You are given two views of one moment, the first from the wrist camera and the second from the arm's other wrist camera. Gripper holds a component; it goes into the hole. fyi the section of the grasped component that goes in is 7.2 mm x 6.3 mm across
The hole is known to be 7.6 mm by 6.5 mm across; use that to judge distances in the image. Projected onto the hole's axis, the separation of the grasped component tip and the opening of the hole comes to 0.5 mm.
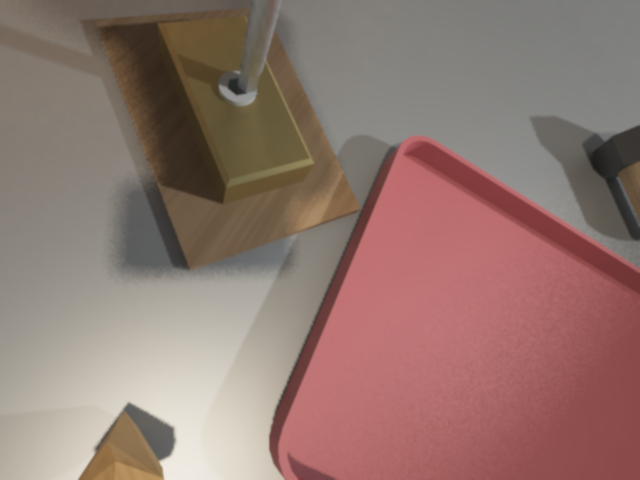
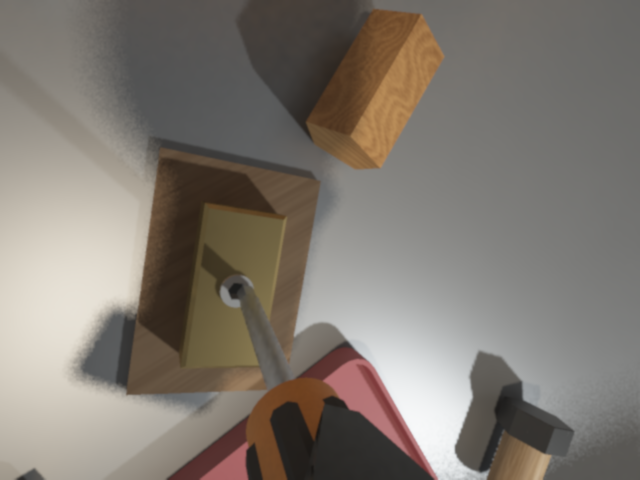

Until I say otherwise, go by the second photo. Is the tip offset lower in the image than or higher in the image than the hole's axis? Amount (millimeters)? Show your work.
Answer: Tip at [245, 293], hole at [237, 291]
Gap along the axis ≈ 0.5 mm
Pushed straight in, it lands at [245, 292]
Its miss has a component of 2.1 px down in the image
Scale that way ≈ 2.47 px/mm
Offset = 2.1 / 2.47 = 0.9 mm
Answer: Lower, 0.9 mm

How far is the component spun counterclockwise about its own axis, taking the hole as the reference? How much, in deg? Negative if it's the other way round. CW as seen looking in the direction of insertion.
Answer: -1

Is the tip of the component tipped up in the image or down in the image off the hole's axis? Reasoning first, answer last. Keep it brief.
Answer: Tip at [245, 293]
50 mm back along its center line: [272, 361]
If it were straight, that would be at [284, 343]
The difference has a component of 16.1 px down in the image
At about 3.49 px/mm, that's 16.1 / 3.49 = 4.6 mm
Its tail end leans asin(4.6 / 50) = 5° that way, so its tip points up in the image
Answer: Up

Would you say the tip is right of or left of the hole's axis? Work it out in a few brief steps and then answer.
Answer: Tip at [245, 293], hole at [237, 291]
Gap along the axis ≈ 0.5 mm
Pushed straight in, it lands at [245, 292]
Its miss has a component of 8.2 px right
Scale that way ≈ 2.58 px/mm
Offset = 8.2 / 2.58 = 3.2 mm
Answer: Right

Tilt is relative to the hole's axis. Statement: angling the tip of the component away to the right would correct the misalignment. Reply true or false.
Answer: false

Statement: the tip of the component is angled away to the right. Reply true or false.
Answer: true
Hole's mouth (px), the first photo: [238, 86]
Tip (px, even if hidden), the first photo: [247, 84]
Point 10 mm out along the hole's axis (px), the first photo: [241, 65]
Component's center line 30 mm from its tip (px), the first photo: [262, 20]
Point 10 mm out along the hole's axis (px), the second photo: [242, 298]
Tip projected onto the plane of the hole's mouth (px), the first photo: [247, 85]

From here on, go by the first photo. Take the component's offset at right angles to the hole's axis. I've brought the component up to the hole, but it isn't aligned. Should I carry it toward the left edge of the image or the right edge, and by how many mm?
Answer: The left edge, 2.9 mm

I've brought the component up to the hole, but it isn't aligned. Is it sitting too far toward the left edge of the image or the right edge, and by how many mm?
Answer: The right edge, 2.9 mm
